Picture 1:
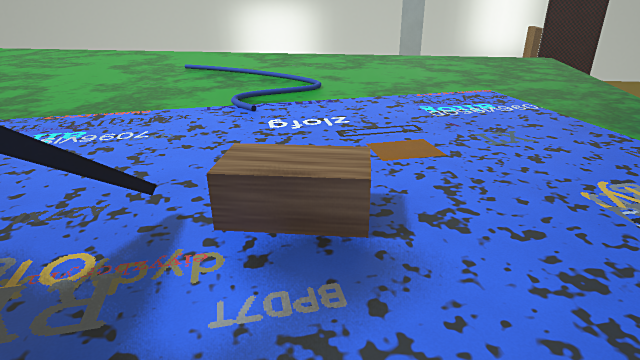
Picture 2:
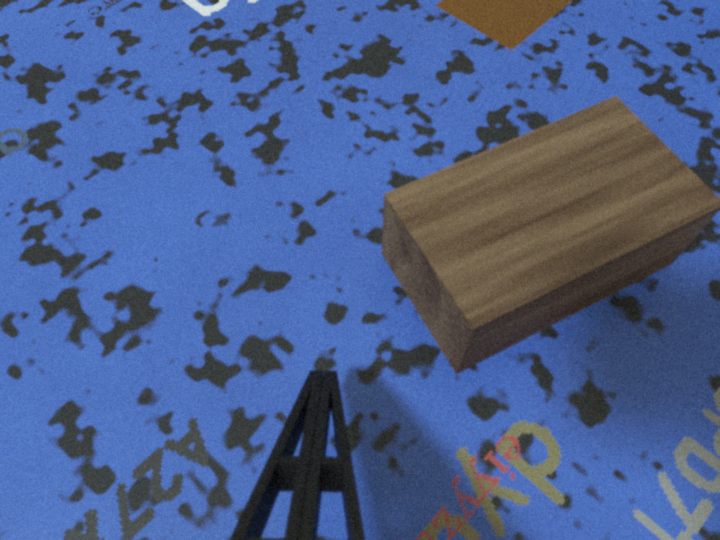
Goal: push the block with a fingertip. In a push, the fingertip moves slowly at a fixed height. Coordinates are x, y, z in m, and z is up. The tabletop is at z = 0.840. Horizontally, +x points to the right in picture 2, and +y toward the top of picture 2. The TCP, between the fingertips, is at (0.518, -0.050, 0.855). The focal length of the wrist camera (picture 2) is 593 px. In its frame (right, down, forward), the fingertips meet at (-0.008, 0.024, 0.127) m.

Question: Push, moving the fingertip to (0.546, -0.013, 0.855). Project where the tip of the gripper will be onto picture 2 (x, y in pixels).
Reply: (442, 234)

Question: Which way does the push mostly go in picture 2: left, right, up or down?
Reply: up

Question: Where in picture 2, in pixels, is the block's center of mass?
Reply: (538, 231)

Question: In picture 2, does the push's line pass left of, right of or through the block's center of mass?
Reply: Left of it

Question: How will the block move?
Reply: It slides, and turns clockwise by about 10° (seen from above).
